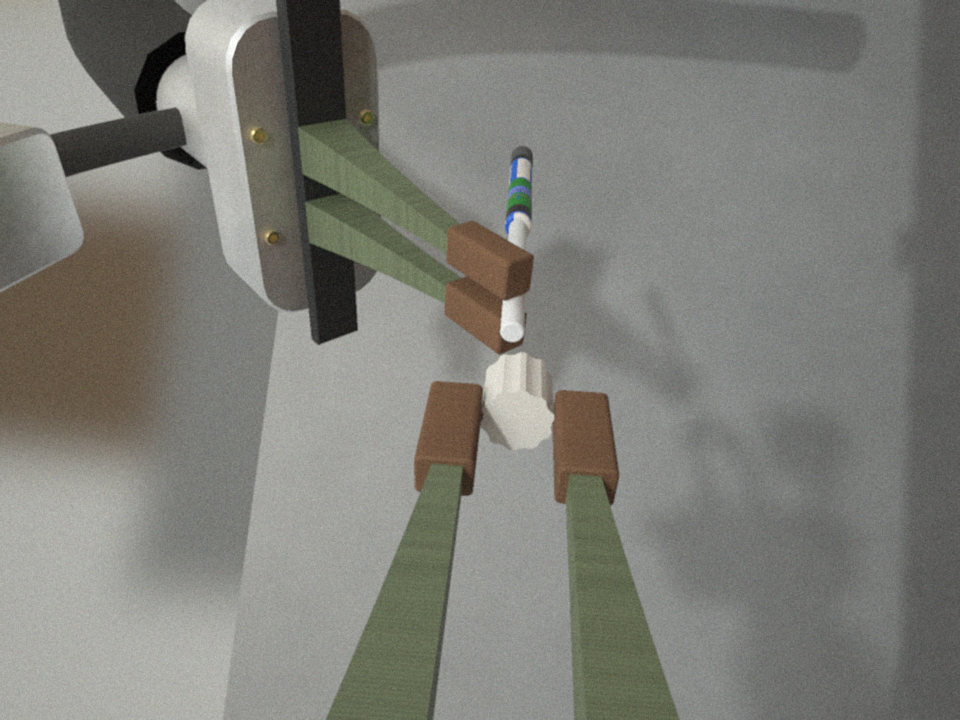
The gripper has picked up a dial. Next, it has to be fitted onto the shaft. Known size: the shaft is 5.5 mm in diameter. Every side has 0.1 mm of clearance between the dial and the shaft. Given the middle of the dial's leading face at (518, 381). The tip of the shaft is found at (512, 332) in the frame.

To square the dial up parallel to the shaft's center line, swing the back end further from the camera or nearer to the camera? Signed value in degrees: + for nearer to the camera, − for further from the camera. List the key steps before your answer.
If it were straight, the dial would be seen about 36° from end-on
It's seen about 32° from end-on
Its back end leans 36 - 32 = 4° nearer to the camera, so its leading end points further from the camera
Answer: -4

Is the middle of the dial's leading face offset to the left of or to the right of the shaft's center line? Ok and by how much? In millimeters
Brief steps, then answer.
Leading end at (518, 381), shaft at (512, 332)
Gap along the axis ≈ 12.9 mm
Pushed straight on, it lands at (519, 349)
Its miss has a component of 8.2 px to the right
Scale that way ≈ 4.28 px/mm
Offset = 8.2 / 4.28 = 1.9 mm
Answer: 1.9 mm right

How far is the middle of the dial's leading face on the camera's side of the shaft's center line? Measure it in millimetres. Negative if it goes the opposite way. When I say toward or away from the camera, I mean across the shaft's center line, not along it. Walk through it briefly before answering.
Leading end at (518, 381), shaft at (512, 332)
Gap along the axis ≈ 12.9 mm
Pushed straight on, it lands at (519, 349)
Its miss has a component of 16.2 px further from the camera
Scale that way ≈ 3.6 px/mm
Offset = 16.2 / 3.6 = 4.5 mm
Answer: -4.5

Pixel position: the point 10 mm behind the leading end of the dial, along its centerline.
(517, 407)

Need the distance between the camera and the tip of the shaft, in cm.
15.4 cm

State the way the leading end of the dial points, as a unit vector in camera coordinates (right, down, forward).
[0.07, -0.50, 0.86]

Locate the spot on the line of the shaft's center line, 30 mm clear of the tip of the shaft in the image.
(507, 414)

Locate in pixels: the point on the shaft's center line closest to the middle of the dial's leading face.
(510, 364)

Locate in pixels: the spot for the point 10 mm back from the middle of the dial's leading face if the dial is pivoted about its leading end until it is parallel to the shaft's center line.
(517, 410)
